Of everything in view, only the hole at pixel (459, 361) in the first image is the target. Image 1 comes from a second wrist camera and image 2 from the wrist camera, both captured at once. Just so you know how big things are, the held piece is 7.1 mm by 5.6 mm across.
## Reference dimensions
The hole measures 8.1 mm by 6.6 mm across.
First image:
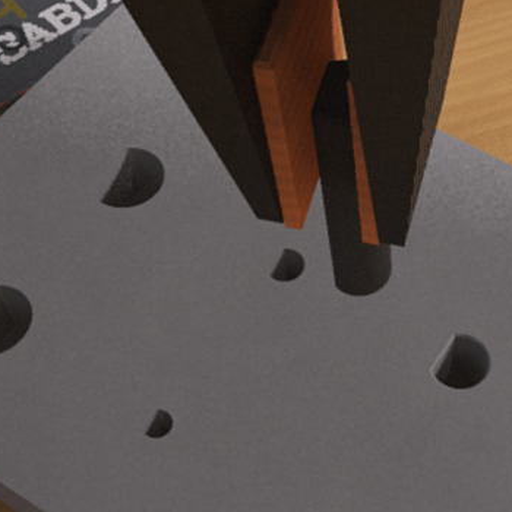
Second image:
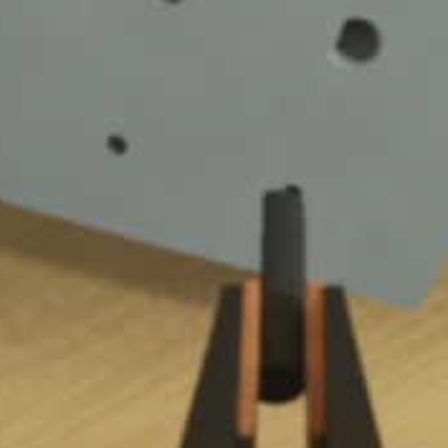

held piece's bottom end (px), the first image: (360, 269)
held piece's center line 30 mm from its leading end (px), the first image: (343, 106)
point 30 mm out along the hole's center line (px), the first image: (476, 243)
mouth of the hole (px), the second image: (353, 42)
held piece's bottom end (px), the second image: (278, 208)
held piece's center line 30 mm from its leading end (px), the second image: (275, 371)
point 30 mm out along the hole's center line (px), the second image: (369, 150)
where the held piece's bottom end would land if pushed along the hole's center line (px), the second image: (274, 88)
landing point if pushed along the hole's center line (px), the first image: (362, 393)

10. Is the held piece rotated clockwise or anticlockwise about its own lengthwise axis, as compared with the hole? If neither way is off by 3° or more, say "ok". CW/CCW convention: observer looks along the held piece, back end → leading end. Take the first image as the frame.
anticlockwise

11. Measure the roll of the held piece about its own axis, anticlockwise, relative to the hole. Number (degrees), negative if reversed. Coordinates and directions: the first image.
19

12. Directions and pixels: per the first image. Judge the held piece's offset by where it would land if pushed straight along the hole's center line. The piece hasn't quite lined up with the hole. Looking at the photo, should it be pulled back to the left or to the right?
It should be pulled back to the right.

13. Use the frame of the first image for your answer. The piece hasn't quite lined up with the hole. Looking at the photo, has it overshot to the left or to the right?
It has overshot to the left.

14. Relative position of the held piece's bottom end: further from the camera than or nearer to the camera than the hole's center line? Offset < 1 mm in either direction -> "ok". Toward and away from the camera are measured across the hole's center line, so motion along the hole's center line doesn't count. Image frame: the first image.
nearer

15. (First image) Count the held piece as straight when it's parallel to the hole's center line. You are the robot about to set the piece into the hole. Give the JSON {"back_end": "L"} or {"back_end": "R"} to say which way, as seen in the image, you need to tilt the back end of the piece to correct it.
{"back_end": "R"}

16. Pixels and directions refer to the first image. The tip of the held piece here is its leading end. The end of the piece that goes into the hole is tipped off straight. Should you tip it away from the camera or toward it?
toward
